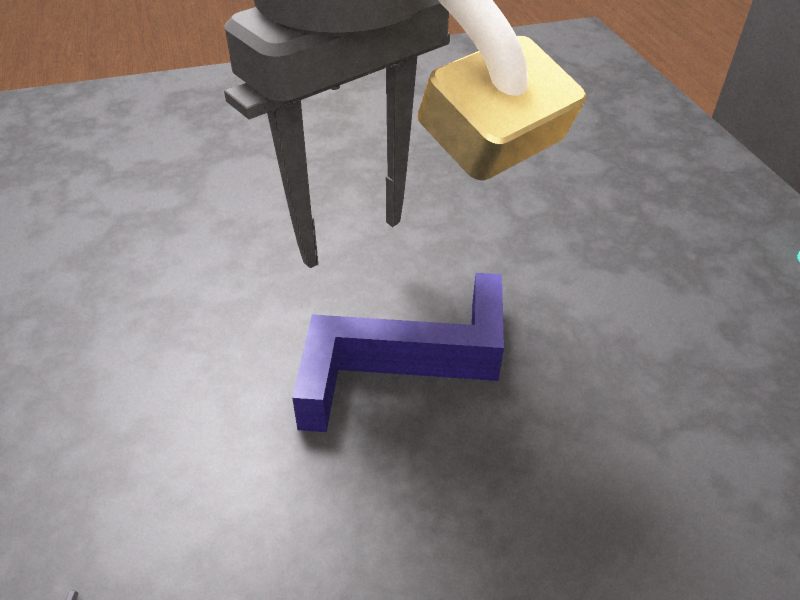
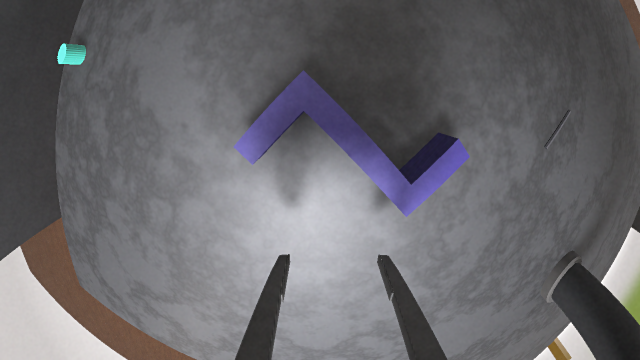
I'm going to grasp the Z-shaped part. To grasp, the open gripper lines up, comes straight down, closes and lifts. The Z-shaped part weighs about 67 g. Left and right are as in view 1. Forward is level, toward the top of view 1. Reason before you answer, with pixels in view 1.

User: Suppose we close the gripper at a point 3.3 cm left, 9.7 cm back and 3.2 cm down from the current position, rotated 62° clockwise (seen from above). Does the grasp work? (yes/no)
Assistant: Open fingertips: (238, 400) and (328, 433)
Their height above the table: 0.7 cm
Way in: clear.
The fingers overlap it by 2.0 cm from their tips.
They only catch its edge, so the first finger pushes it aside.
Answer: no
